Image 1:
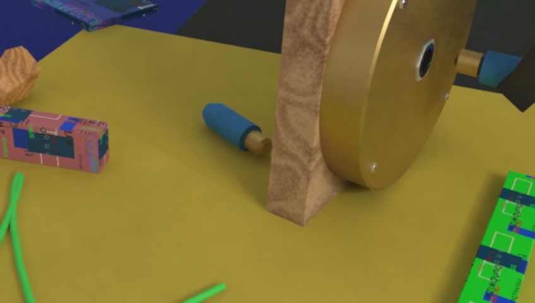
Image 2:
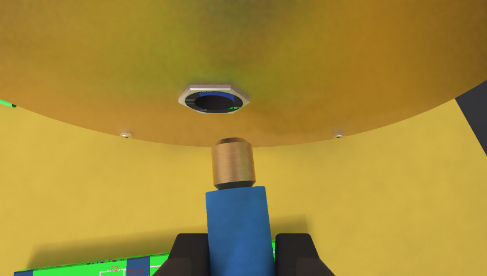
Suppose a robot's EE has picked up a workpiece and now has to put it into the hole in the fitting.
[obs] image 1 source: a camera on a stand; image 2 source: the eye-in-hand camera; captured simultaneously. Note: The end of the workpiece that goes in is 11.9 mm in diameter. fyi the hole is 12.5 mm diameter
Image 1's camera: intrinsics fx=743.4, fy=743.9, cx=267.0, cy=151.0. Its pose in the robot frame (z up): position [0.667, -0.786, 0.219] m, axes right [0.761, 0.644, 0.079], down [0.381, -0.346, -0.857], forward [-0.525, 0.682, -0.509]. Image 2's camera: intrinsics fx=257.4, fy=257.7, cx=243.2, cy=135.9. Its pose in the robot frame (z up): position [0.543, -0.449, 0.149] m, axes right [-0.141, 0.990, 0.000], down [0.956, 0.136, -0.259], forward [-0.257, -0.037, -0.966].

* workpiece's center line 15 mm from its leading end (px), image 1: [485, 66]
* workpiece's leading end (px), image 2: [231, 141]
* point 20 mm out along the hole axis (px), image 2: [212, 166]
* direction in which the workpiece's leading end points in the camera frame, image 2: [-0.10, -0.96, 0.26]
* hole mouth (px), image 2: [214, 103]
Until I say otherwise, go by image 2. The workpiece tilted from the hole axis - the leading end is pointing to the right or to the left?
left
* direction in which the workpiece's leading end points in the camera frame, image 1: [-0.89, -0.29, 0.34]
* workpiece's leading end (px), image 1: [456, 59]
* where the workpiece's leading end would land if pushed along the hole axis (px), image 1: [431, 52]
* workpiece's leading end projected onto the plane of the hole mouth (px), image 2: [231, 100]
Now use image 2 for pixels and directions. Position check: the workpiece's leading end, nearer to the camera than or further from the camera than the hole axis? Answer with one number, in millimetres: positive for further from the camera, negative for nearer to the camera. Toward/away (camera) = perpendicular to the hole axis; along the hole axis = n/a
-3.0
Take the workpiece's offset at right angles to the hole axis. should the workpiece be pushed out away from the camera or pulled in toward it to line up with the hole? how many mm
pushed out away from the camera, 3.0 mm
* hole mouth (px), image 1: [426, 60]
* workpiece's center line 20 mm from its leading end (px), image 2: [237, 212]
